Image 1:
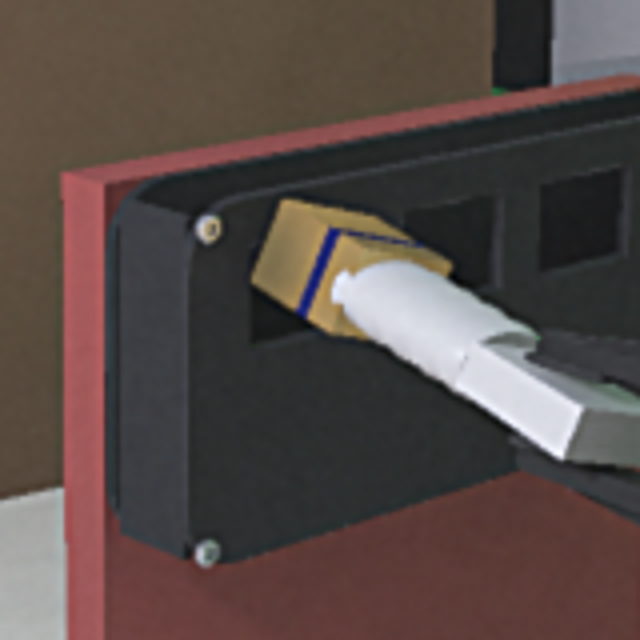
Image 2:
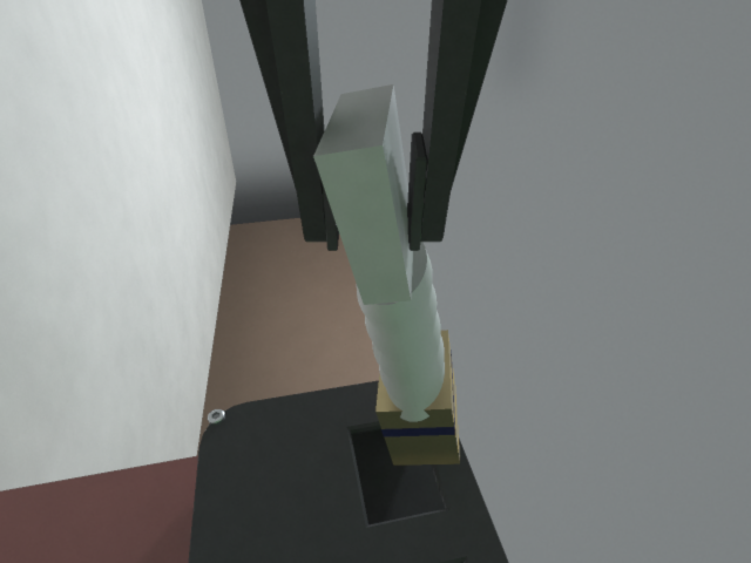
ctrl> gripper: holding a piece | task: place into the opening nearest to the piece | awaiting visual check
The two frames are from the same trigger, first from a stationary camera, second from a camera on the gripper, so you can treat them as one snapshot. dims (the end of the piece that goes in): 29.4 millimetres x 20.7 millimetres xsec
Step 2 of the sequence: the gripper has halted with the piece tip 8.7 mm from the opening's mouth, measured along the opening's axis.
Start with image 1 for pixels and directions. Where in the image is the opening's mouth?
(306, 285)
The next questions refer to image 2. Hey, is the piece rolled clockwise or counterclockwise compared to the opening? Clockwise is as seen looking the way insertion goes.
Clockwise
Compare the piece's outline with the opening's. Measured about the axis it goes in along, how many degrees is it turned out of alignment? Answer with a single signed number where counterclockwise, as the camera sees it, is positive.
-17 degrees
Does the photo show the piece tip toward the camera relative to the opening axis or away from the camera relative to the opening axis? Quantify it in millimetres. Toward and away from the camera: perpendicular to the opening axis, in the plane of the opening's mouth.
10.9 mm away
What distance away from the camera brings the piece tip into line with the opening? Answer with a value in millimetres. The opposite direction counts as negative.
-10.9
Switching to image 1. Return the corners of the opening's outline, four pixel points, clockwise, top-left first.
(253, 246), (359, 223), (357, 322), (252, 349)
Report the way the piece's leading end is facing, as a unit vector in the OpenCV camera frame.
[-0.71, -0.35, 0.62]
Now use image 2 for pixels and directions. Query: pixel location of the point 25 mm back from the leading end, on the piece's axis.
(416, 379)
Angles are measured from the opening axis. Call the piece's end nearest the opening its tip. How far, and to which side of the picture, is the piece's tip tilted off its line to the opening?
12° to the right
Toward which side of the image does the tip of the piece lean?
Right
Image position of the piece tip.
(427, 425)
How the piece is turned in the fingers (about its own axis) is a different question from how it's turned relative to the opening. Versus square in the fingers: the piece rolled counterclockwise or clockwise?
Clockwise
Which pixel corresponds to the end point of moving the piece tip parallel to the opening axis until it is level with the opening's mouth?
(425, 440)
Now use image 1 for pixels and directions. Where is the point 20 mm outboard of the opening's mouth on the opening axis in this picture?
(363, 302)
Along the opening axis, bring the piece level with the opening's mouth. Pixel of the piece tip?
(285, 239)
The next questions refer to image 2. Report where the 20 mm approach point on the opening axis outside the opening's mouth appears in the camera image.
(397, 430)
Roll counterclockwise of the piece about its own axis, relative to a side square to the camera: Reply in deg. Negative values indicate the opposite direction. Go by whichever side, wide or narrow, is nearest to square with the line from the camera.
-11
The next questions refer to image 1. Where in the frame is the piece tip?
(309, 246)
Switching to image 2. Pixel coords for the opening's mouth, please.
(395, 465)
